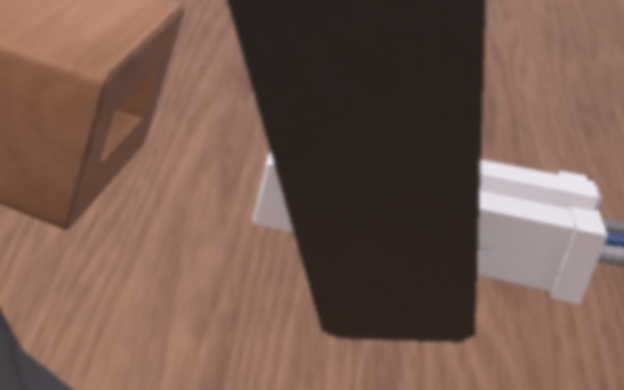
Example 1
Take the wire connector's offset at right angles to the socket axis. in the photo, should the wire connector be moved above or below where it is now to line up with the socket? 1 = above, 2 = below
1
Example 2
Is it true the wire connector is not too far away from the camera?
Yes
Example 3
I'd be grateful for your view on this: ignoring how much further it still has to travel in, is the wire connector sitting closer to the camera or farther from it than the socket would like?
closer
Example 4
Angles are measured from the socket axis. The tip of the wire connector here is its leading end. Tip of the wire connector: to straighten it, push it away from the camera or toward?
Away
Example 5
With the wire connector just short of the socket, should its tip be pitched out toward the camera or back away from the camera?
Back away from the camera
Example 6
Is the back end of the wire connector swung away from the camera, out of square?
Yes
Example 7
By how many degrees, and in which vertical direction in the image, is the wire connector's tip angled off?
8° down
